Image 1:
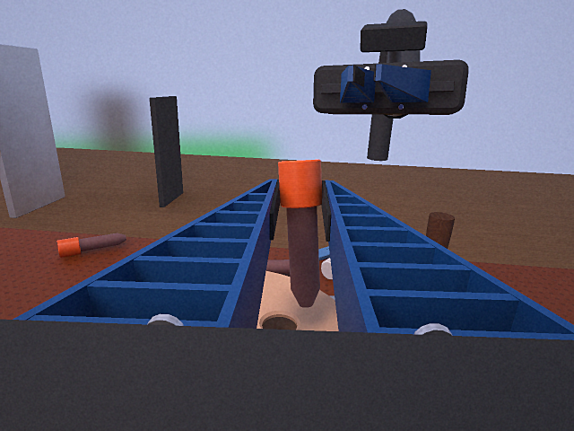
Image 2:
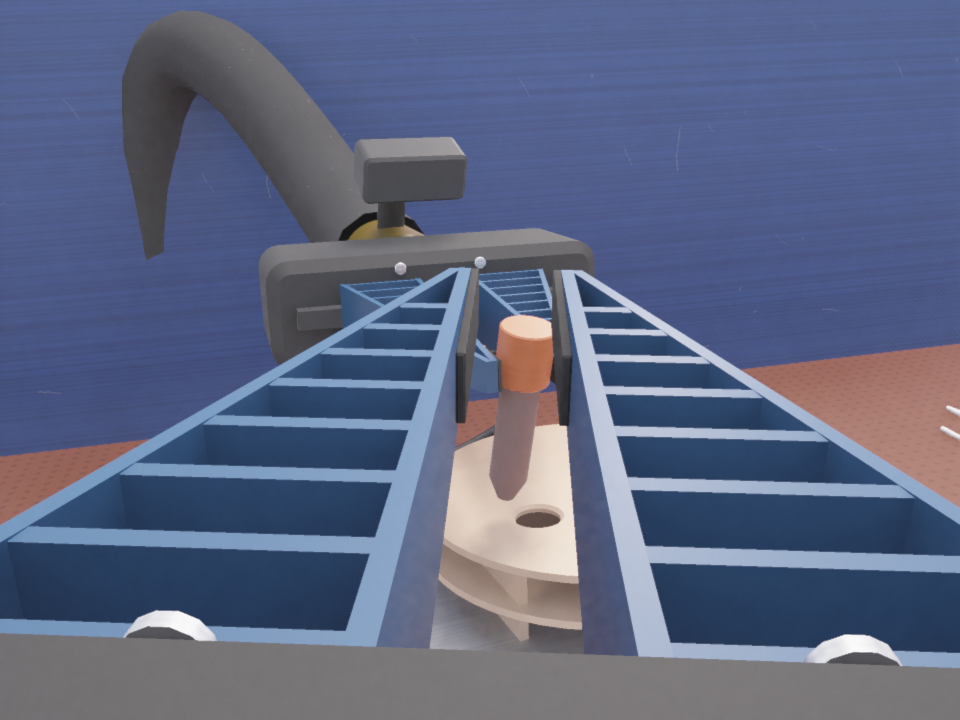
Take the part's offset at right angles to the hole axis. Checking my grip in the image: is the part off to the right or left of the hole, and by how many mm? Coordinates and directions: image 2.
Left, 10.7 mm
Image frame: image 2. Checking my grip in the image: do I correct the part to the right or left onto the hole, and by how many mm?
Right, 10.7 mm
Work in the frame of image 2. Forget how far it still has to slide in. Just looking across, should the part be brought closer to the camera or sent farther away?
farther away
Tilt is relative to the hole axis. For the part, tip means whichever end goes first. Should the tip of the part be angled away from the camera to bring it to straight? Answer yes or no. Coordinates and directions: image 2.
no
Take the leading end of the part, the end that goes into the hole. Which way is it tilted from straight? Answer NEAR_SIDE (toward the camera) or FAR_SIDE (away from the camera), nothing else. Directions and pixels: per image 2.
FAR_SIDE
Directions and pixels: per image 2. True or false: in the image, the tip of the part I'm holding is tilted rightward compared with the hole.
False
